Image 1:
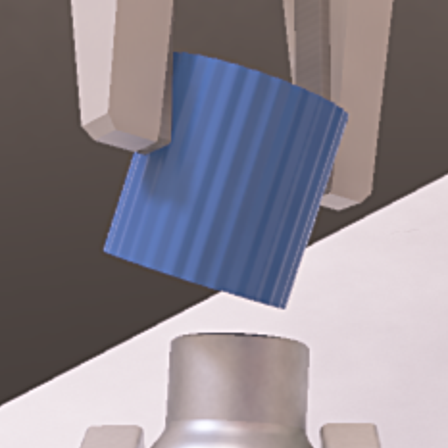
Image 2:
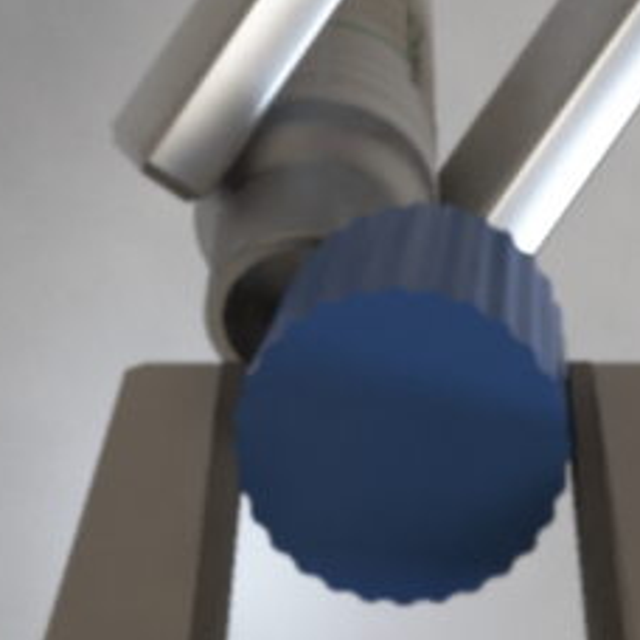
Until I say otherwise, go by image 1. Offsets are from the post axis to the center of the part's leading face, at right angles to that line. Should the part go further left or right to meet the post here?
right

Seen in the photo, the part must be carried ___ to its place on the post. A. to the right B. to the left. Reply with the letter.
A

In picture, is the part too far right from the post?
No

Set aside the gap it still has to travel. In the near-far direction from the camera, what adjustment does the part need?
Move it farther from the camera.

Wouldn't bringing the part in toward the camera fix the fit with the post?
No

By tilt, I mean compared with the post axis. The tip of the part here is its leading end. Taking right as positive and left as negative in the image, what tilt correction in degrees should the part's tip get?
14.8°

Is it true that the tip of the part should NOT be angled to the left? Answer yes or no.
yes

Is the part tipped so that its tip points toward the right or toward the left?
Its tip points toward the left.

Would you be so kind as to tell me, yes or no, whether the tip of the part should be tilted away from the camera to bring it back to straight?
No
